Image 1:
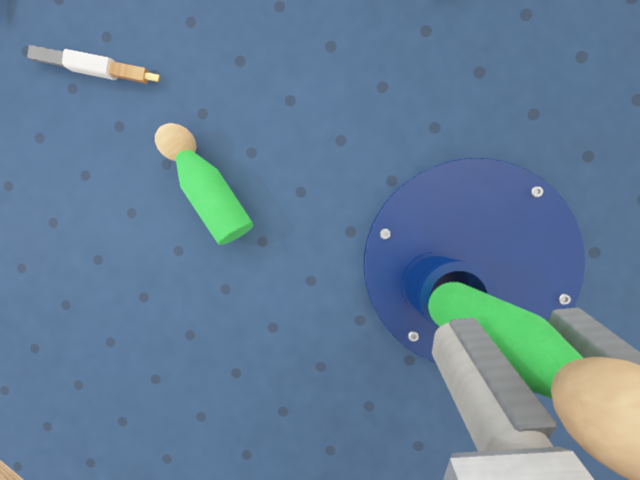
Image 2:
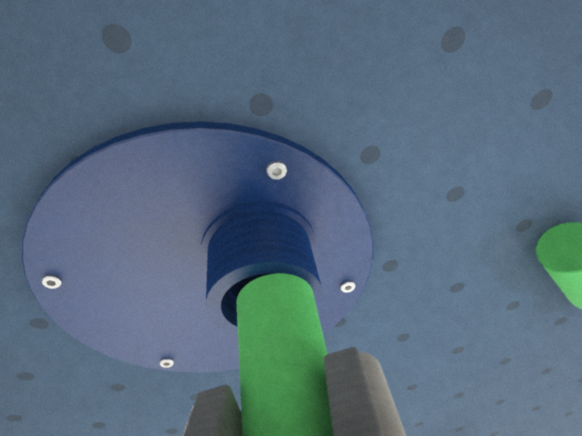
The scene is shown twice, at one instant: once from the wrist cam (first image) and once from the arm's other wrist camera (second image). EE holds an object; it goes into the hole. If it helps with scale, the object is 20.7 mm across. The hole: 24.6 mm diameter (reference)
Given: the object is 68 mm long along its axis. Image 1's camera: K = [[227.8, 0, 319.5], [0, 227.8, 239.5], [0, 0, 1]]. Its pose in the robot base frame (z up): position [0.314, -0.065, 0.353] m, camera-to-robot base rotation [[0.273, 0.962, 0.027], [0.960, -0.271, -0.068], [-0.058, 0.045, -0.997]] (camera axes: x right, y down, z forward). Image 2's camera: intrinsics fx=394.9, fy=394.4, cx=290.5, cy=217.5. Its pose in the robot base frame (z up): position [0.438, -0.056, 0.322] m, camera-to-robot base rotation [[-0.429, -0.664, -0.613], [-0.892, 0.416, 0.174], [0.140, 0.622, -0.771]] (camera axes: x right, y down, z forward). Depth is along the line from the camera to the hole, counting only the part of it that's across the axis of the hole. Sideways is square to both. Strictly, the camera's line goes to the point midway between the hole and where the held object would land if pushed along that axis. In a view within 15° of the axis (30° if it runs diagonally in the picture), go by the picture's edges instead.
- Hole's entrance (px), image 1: (458, 298)
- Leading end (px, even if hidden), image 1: (452, 305)
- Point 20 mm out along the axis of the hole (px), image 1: (490, 315)
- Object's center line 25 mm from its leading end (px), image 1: (493, 331)
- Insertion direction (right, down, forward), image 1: [0.06, -0.04, 1.00]
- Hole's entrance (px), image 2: (265, 304)
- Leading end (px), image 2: (275, 298)
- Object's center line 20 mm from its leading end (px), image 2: (284, 366)
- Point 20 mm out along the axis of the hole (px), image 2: (273, 370)
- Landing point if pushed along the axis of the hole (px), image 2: (274, 295)
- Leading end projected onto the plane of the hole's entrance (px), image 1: (451, 304)
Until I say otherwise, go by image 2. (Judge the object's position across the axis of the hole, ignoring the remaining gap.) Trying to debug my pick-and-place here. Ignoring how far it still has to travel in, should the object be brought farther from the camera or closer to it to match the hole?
Farther
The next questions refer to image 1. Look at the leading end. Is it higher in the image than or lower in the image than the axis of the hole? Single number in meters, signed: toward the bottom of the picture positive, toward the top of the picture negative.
0.0040
